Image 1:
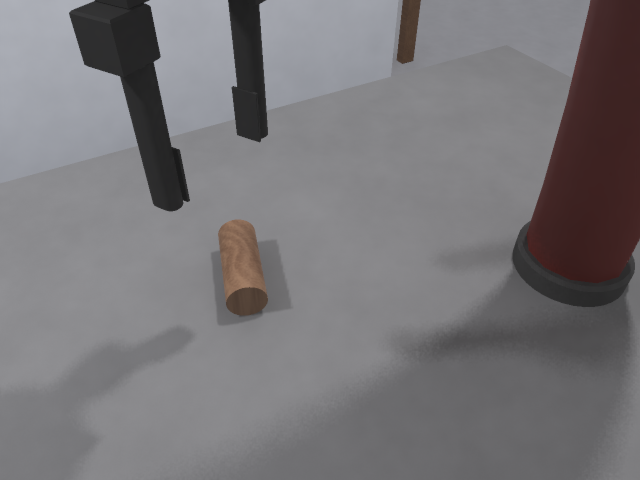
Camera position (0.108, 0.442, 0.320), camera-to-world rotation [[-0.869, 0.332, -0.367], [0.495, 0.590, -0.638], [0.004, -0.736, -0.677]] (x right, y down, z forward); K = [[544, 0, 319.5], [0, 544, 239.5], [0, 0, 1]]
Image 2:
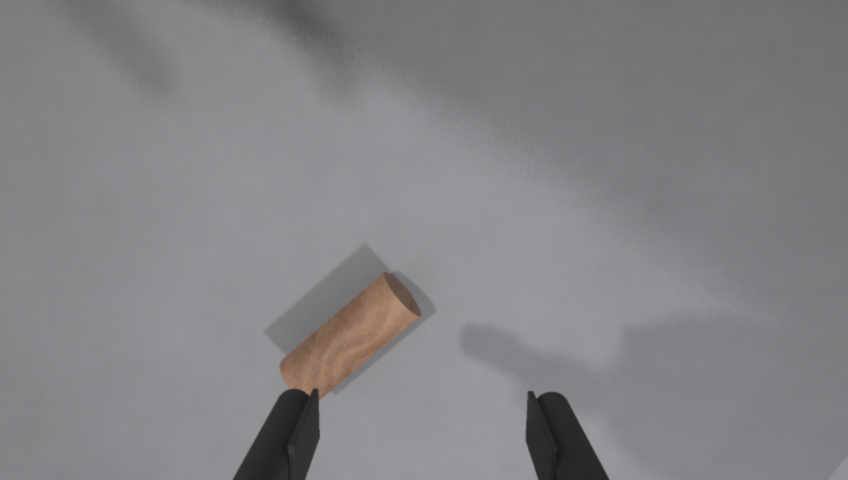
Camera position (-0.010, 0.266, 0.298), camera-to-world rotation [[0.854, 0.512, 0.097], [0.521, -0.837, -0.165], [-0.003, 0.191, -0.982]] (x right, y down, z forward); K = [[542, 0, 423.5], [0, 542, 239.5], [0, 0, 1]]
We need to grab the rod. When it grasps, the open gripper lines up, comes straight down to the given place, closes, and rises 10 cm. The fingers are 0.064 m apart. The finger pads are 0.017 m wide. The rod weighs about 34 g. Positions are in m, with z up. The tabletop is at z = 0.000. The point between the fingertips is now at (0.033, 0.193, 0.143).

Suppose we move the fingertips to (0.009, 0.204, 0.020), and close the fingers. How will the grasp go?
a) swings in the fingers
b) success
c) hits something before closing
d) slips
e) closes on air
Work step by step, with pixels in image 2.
Open fingertips: (335, 255) and (457, 257)
Their height above the table: 0.020 m
Way in: clear.
Between the pads: nothing. They close 0.003 m to the side of it.
Answer: e
